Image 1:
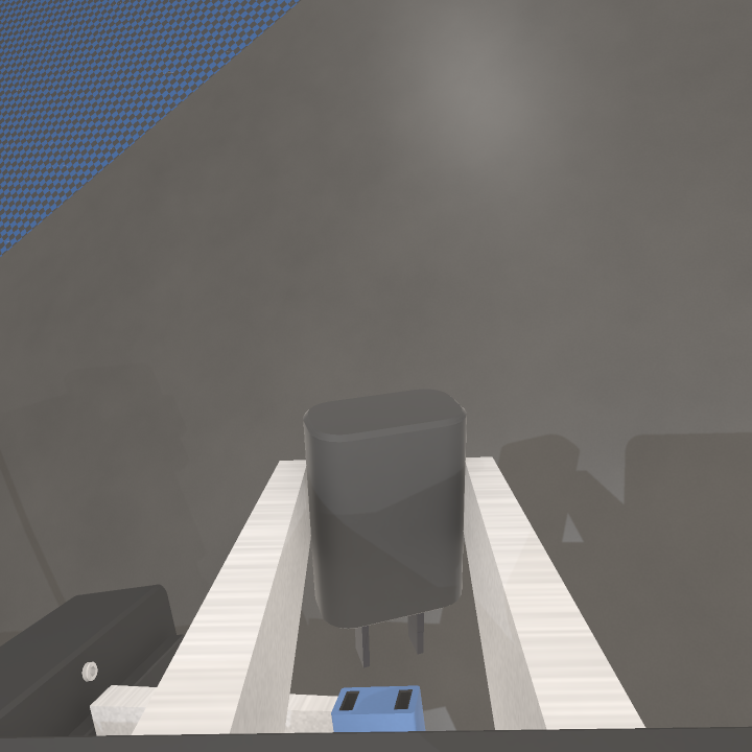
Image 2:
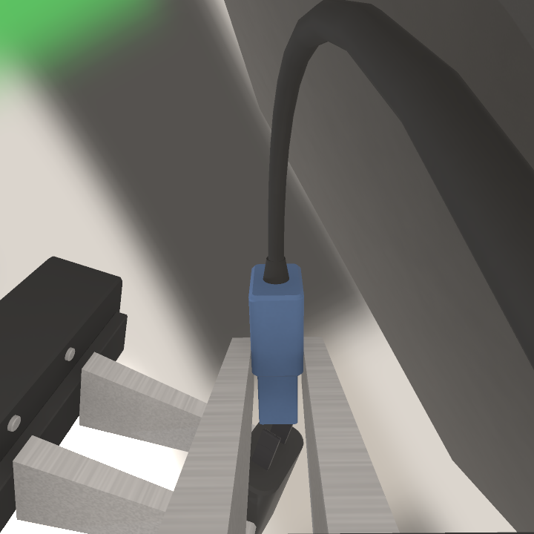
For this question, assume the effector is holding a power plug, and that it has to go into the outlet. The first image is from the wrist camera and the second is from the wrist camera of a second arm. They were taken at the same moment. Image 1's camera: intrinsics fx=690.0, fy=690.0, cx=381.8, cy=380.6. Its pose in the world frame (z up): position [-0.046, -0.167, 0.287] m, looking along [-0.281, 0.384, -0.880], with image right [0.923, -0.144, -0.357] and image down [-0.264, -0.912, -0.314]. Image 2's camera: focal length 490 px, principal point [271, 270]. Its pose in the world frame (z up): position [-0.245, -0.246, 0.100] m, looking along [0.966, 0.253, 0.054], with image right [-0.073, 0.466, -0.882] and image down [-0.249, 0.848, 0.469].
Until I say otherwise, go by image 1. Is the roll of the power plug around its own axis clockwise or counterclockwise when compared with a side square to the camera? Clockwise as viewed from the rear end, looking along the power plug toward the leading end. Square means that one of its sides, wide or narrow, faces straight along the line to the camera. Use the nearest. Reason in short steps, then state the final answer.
Across its leading end, its midline runs from [359, 659] to [418, 644]
Square to the camera, that would run from [358, 652] to [420, 651]
So it's rolled about 17° counterclockwise
So: Counterclockwise
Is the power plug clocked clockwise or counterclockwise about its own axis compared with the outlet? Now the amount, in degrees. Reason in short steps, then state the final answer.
Across its leading end, its midline runs from [359, 659] to [418, 644]
Matched to the outlet, that would run from [359, 648] to [420, 654]
So it's rolled about 27° counterclockwise
So: 27° counterclockwise
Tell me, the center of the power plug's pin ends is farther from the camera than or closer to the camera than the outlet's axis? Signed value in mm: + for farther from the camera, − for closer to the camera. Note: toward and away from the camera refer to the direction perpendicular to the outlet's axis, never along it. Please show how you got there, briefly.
Image 1: leading end at [389, 651], outlet at [376, 699]
Image 2: leading end at [280, 421], outlet at [278, 402]
Let g be the gap along the axis, d the offset away from image 1's camera, and s the offset to the right in image 1
s ≈ 4.5 mm
In image 1 it looks 9.4 mm out along the axis: 0.87 g + 0.49 d - 0.01 s = 9.4
In image 2 it looks 0.7 mm across the axis (right is positive): 0.97 d + 0.25 s = 0.7
Solving: g = 11.1 mm, d = -0.4 mm
So: -0.4
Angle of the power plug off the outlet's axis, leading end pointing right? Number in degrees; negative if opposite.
-5
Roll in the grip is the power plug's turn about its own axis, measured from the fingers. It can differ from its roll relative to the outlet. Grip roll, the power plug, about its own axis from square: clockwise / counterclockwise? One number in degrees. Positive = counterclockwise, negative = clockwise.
18
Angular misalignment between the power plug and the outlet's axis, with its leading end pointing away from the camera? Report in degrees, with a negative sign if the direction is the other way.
17
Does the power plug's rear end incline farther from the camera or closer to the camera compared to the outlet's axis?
Closer
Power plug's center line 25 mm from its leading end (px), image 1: [387, 560]
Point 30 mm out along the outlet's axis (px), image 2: [279, 475]
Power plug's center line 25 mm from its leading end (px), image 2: [262, 467]
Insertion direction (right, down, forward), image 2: [-0.02, -0.91, -0.41]
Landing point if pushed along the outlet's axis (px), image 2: [280, 393]
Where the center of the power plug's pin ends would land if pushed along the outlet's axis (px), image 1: [395, 697]
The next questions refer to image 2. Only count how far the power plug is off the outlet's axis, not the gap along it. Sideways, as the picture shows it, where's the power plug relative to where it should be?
Too far right
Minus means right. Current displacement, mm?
-0.7 mm
